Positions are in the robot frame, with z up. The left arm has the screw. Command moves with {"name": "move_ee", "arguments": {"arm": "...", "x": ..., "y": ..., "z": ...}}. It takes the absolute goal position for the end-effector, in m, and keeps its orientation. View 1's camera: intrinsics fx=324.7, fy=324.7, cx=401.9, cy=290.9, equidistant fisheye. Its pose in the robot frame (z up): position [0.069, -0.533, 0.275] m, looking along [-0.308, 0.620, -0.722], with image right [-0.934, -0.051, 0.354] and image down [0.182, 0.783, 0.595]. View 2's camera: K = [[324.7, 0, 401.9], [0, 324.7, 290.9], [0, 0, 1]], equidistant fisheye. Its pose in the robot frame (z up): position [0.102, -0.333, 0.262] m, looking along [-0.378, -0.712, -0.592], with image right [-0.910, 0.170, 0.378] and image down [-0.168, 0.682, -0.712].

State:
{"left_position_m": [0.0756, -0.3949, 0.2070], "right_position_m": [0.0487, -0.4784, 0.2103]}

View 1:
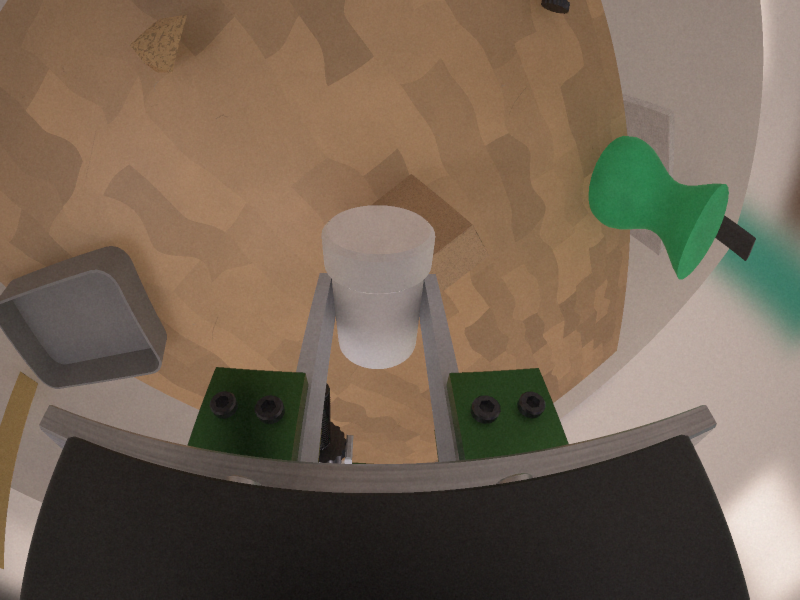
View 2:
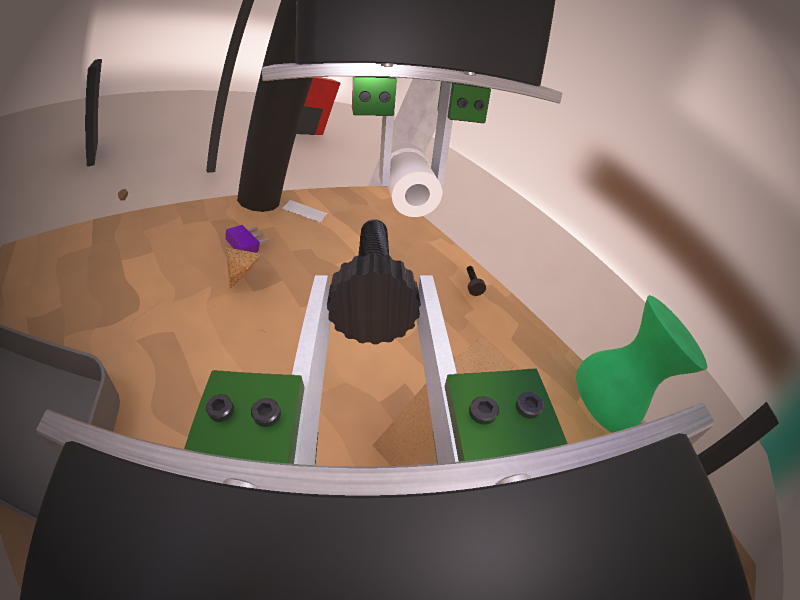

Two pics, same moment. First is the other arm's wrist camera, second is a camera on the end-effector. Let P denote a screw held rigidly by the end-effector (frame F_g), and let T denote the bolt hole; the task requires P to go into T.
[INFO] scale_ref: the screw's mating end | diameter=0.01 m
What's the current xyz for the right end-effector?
[0.0487, -0.4784, 0.2103]

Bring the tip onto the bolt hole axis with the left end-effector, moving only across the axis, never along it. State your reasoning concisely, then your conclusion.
Now at [0.0756, -0.3949, 0.2070]
Move by [-0.0211, 0.0001, 0.0071]
x: 0.0756 - 0.0211 = 0.0545
y: -0.3949 + 0.0001 = -0.3948
z: 0.2070 + 0.0071 = 0.2141
Answer: {"name": "move_ee", "arguments": {"arm": "left", "x": 0.0545, "y": -0.3948, "z": 0.2141}}

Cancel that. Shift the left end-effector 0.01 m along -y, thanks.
{"name": "move_ee", "arguments": {"arm": "left", "x": 0.0756, "y": -0.4049, "z": 0.2070}}
